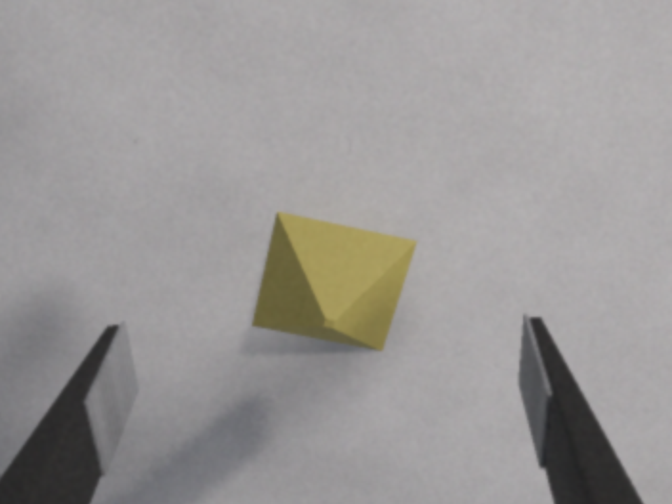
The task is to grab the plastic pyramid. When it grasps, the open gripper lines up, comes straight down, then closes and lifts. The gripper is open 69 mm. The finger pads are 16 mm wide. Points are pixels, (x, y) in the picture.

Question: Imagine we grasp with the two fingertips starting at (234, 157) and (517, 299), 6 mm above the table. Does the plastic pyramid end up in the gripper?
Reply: No.
